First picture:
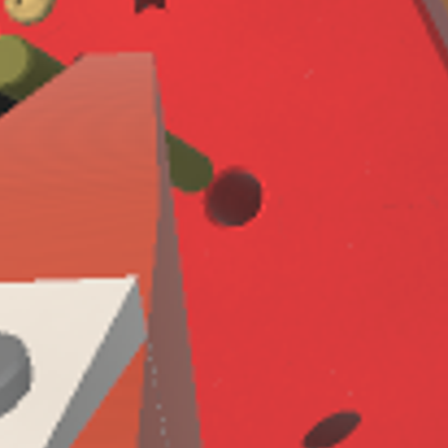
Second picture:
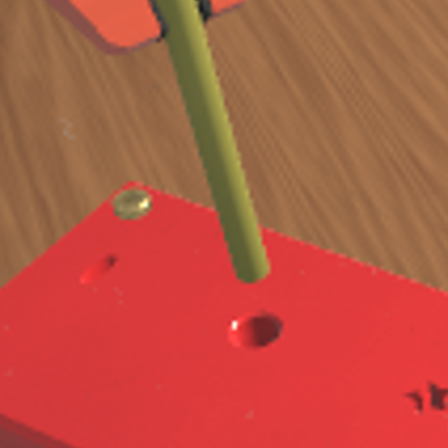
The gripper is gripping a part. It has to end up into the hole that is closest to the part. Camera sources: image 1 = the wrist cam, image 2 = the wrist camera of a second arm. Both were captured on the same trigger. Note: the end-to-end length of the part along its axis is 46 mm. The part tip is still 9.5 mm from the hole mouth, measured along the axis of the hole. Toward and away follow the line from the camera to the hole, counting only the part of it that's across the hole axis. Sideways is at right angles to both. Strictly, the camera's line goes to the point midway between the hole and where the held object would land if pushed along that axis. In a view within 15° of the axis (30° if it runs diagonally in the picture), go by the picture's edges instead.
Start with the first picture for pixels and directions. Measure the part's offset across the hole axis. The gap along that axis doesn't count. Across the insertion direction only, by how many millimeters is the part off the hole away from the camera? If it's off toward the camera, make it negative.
+1.3 mm
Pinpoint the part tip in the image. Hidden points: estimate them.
[194, 173]
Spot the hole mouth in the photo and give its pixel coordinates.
[234, 198]
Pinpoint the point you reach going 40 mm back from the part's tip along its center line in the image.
[33, 78]
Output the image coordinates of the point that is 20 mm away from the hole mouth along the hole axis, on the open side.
[166, 161]
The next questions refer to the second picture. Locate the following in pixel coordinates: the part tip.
[253, 273]
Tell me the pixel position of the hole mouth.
[255, 329]
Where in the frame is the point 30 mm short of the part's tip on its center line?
[193, 66]
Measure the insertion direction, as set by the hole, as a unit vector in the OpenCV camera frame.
[0.03, 0.73, 0.68]
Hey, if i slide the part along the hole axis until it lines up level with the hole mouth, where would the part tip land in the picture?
[266, 330]
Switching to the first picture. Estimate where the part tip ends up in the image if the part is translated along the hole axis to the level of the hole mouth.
[225, 190]
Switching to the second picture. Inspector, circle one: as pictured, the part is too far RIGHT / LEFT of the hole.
Right
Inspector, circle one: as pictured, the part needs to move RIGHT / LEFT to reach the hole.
Left
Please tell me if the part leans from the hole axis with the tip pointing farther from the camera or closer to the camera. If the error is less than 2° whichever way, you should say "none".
none
